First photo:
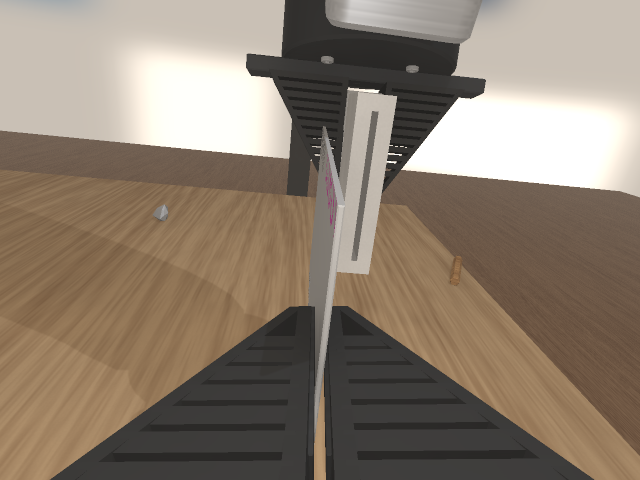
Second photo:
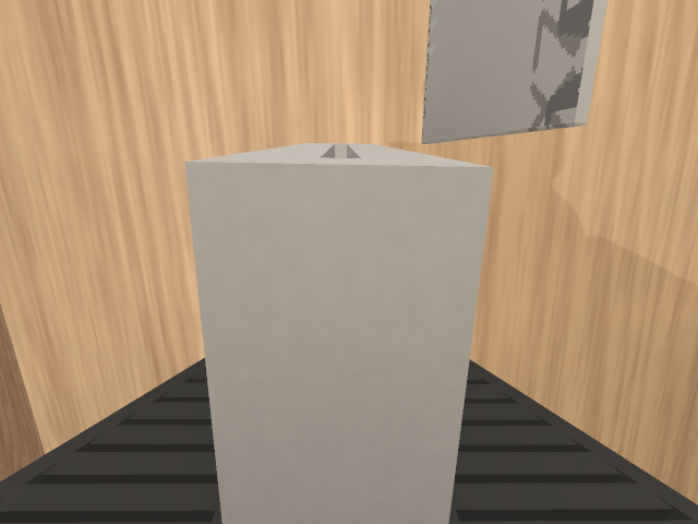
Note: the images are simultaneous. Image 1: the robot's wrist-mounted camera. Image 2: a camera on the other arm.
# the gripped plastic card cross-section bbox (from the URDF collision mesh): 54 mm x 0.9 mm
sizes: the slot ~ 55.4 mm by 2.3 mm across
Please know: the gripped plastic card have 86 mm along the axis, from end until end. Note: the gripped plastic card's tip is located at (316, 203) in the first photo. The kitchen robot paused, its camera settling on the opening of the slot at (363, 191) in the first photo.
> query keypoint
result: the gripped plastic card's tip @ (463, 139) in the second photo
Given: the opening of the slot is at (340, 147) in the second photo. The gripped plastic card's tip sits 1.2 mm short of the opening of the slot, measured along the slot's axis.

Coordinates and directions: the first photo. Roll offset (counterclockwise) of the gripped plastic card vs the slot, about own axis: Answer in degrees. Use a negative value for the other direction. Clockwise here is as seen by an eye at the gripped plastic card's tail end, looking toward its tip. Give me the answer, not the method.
0

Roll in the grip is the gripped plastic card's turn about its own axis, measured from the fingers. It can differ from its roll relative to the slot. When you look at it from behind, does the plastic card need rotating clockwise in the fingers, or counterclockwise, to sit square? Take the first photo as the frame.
counterclockwise

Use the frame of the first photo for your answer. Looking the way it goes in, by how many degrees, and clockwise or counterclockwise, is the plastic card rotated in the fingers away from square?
It's rotated 6° clockwise away from square.

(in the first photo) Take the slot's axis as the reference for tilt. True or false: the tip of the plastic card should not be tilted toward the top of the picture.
True

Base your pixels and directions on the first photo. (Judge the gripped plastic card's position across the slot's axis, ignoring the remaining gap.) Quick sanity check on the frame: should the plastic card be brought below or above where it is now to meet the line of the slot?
Above

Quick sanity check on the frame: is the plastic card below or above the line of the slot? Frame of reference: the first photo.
Below
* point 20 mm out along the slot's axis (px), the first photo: (372, 206)
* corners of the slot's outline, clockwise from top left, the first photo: (371, 111), (378, 111), (357, 260), (351, 260)
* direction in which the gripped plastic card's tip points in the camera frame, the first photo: [-0.01, -0.40, 0.92]
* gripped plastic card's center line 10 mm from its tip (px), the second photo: (470, 58)
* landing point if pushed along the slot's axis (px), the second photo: (462, 148)
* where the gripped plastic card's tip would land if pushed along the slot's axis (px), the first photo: (316, 202)
